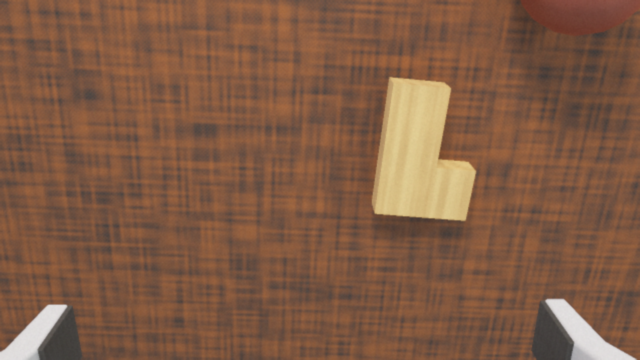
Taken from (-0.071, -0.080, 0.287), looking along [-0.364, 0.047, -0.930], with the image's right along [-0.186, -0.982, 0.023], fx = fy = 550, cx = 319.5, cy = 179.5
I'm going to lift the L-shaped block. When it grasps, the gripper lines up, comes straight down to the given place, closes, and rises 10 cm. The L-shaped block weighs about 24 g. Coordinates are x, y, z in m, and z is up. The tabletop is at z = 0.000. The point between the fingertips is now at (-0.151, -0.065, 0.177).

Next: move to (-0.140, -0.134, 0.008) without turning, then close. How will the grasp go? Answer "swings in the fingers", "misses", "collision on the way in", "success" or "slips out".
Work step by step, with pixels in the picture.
Open fingertips: (329, 84) and (542, 84)
Their height above the table: 0.008 m
Way in: clear.
The fingers overlap it by 0.007 m from their tips.
Width at the pads: 0.030 m
Once gripped, the pads press on it about 5° from head-on.
Weight: about 24 g
Center of mass: (417, 158), 0.039 m horizontally from the middle of where it's gripped
The pads can hold that.
Answer: success

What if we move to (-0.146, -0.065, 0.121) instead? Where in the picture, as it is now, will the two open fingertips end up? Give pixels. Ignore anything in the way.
(138, 212) and (469, 210)
